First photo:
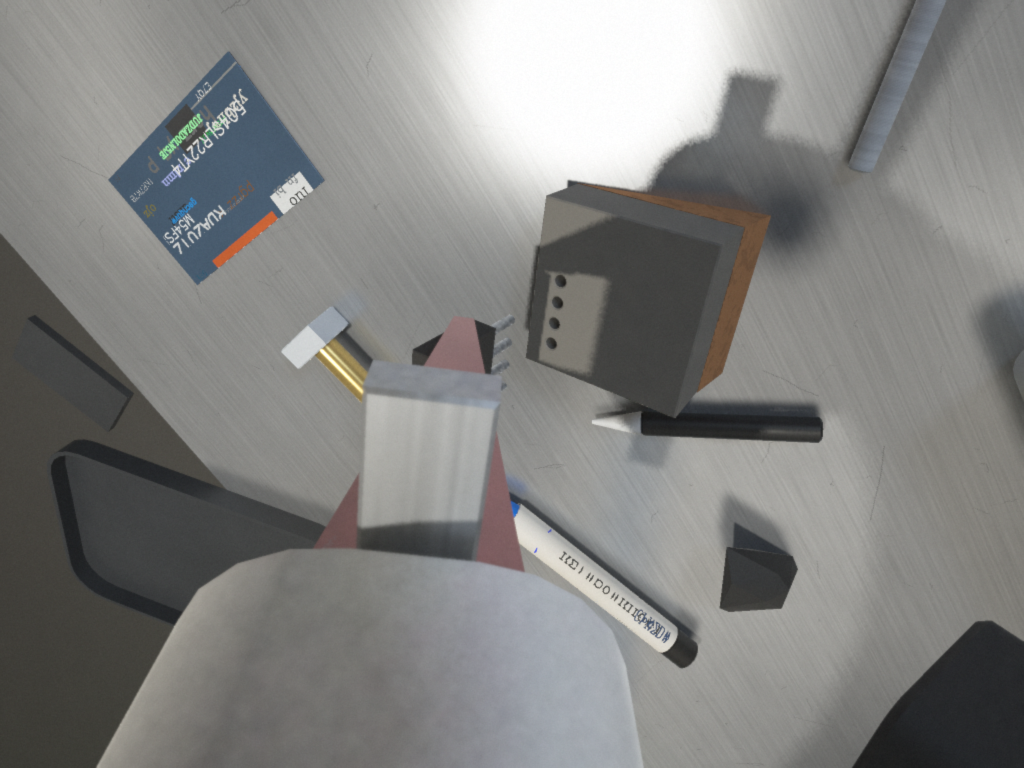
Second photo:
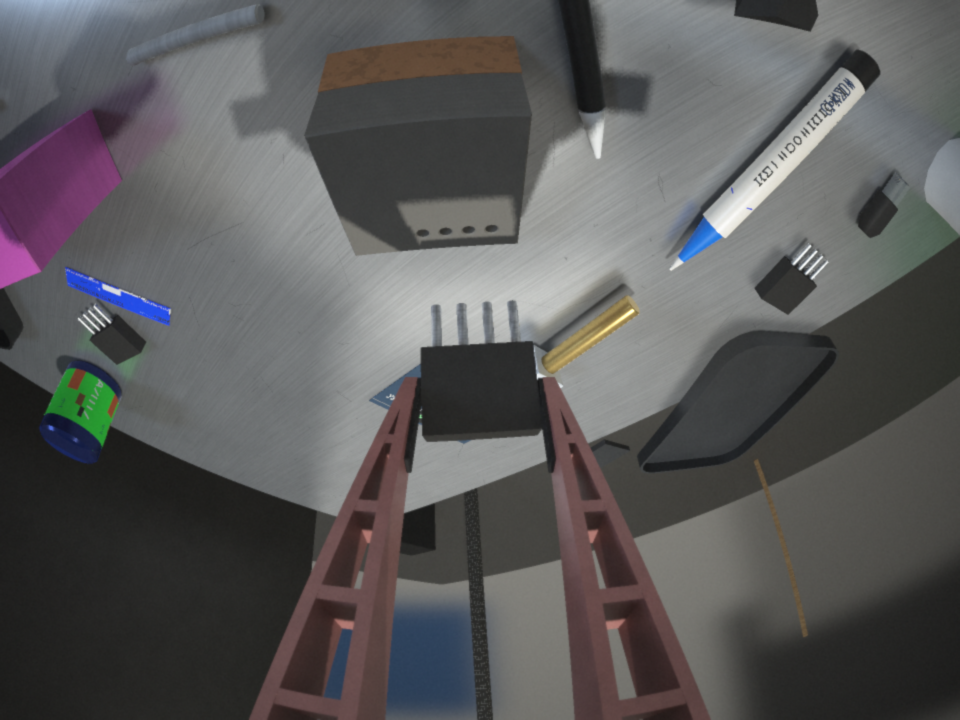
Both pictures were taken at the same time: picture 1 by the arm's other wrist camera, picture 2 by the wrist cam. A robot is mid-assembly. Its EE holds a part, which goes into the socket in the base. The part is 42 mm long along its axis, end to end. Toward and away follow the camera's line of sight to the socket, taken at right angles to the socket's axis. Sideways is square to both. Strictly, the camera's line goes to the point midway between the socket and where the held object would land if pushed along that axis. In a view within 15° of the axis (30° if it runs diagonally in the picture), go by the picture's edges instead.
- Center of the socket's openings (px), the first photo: [555, 313]
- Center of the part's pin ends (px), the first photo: [506, 353]
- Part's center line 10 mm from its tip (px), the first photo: [488, 364]
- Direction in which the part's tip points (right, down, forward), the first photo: [0.54, -0.39, 0.75]
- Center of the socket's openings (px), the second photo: [457, 231]
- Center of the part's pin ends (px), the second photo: [474, 304]
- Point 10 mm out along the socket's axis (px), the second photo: [458, 254]
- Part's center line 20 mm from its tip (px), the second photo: [477, 363]
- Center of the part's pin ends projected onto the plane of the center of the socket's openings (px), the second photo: [469, 232]
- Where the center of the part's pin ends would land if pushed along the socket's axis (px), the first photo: [551, 323]
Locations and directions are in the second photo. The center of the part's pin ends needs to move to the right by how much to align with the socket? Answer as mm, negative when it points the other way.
-4.1
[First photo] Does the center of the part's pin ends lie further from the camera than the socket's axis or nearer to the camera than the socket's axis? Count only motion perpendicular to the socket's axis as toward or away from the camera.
Further
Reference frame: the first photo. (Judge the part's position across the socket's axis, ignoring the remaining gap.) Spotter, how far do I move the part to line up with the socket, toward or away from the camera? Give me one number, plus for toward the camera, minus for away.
+3.5 mm
